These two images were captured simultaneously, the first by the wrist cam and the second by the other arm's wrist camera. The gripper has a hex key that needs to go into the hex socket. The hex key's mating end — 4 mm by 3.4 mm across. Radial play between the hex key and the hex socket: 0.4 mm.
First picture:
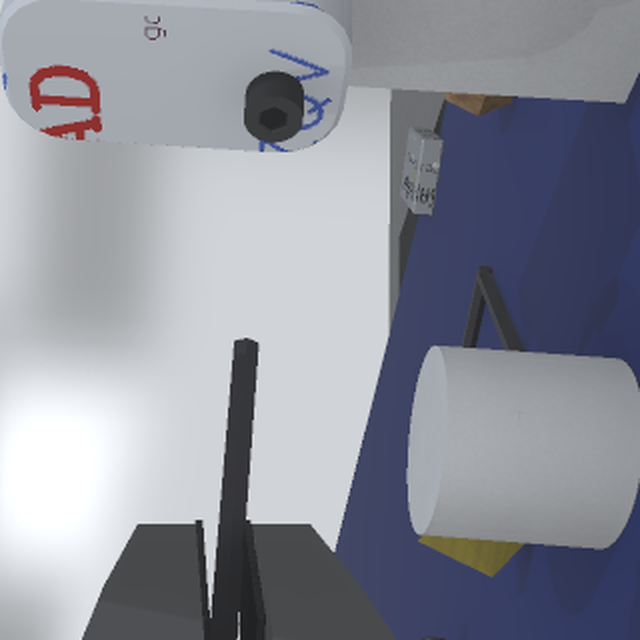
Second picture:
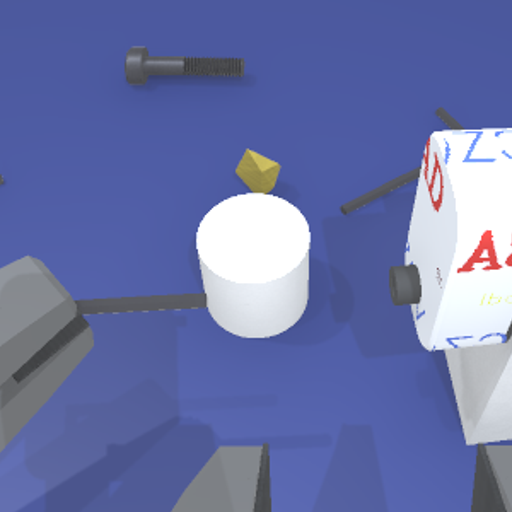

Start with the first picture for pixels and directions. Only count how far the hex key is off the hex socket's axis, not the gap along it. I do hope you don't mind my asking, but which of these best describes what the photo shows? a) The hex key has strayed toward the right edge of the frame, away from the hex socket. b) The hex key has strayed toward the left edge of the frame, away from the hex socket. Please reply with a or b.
b
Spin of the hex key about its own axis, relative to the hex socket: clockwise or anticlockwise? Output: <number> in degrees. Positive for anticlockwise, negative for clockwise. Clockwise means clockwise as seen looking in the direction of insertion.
-0.1
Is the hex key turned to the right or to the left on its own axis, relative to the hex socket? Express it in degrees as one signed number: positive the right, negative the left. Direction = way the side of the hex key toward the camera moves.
0.1
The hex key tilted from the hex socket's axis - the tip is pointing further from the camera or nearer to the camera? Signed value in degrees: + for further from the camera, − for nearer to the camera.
-4.0
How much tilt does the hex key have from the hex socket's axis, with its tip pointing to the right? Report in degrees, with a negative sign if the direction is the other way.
0.9
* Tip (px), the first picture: x=246, y=344
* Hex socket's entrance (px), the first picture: x=273, y=120
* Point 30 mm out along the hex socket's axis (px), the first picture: x=265, y=267
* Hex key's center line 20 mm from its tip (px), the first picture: x=236, y=474
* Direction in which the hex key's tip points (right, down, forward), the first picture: [0.10, -0.89, 0.44]
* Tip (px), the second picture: x=206, y=300
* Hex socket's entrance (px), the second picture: x=393, y=286
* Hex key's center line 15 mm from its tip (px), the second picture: x=142, y=303
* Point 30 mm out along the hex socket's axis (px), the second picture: x=266, y=299
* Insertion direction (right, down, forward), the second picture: [0.99, -0.12, 0.09]
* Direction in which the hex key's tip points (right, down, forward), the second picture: [1.00, -0.05, 0.08]
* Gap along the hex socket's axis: 44 mm
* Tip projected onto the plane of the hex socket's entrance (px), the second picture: x=393, y=280
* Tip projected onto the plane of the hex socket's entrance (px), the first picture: x=260, y=120
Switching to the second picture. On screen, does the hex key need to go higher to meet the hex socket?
No
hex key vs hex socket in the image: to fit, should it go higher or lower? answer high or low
low
